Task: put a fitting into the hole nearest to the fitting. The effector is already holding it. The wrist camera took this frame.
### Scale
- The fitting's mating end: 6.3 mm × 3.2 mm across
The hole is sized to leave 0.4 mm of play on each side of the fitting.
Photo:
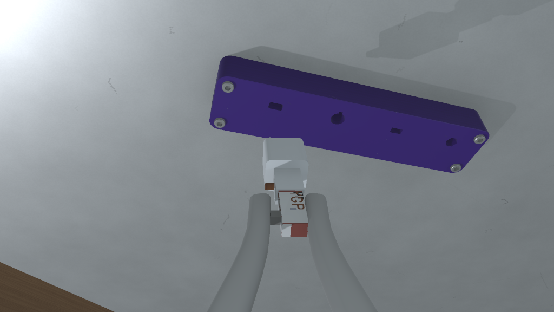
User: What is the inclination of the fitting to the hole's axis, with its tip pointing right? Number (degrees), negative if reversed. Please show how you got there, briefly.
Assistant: Tip at (280, 140)
50 mm back along its center line: (292, 213)
If it were straight, that would be at (283, 233)
The difference has a component of 9.2 px right
At about 2.78 px/mm, that's 9.2 / 2.78 = 3.3 mm
Its tail end leans asin(3.3 / 50) = 4° that way, so its tip points left
Answer: -4

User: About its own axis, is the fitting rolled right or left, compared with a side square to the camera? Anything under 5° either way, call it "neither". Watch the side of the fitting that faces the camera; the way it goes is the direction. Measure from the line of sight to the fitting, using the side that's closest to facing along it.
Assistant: Right

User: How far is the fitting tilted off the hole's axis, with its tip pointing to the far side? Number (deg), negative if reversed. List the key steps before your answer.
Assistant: If it were straight, the fitting would be seen about 43° from end-on
It's seen about 31° from end-on
Its tail end leans 43 - 31 = 12° to the near side, so its tip points to the far side
Answer: 12

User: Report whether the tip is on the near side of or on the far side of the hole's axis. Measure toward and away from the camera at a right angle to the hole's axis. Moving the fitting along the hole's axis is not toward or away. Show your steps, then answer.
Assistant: Tip at (280, 140), hole at (275, 106)
Gap along the axis ≈ 29.6 mm
Pushed straight in, it lands at (279, 99)
Its miss has a component of 6.5 px to the near side
Scale that way ≈ 1.58 px/mm
Offset = 6.5 / 1.58 = 4.1 mm
Answer: Near side

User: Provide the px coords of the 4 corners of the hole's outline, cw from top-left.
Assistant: (269, 101), (283, 104), (281, 110), (267, 108)
